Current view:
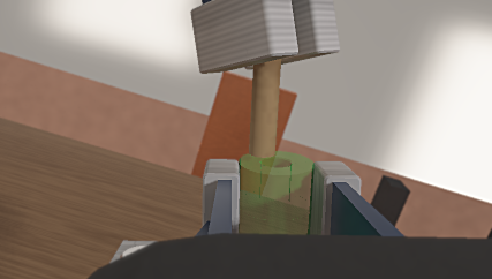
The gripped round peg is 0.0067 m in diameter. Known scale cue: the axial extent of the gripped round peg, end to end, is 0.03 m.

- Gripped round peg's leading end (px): (261, 153)
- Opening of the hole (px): (276, 162)
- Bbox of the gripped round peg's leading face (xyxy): [248, 148, 275, 157]
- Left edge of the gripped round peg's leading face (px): (248, 152)
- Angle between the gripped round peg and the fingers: 17 degrees
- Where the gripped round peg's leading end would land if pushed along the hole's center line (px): (261, 165)
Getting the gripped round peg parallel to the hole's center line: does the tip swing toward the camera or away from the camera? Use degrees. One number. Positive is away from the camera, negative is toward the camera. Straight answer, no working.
-1
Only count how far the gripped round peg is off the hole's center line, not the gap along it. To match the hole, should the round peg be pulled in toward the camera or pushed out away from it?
Pushed out
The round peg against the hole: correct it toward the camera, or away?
away
